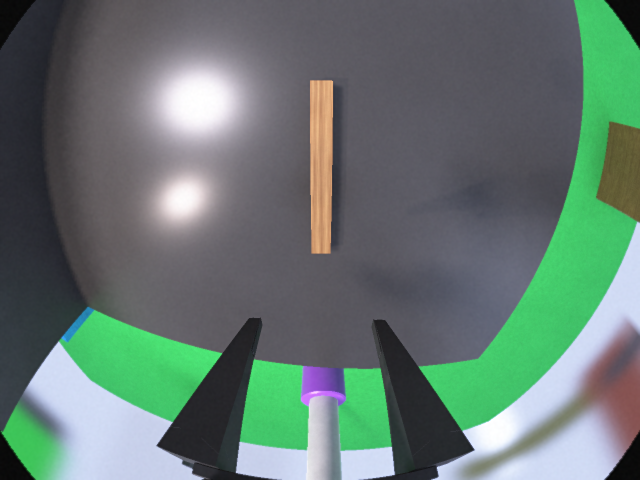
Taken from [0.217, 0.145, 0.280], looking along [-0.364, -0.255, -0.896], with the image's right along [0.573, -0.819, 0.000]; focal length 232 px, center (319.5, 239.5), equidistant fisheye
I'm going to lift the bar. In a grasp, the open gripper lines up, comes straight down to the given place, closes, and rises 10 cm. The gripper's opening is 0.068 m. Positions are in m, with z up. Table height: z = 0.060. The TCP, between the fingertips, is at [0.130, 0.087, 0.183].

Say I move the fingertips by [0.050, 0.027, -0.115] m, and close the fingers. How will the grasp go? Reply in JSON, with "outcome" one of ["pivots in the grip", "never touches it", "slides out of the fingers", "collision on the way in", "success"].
{"outcome": "success"}

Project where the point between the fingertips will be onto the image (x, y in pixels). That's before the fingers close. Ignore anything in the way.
[325, 185]

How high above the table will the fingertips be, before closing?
0.008 m

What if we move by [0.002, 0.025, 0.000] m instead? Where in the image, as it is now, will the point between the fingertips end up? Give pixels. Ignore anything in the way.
[282, 304]

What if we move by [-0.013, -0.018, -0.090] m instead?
[325, 271]
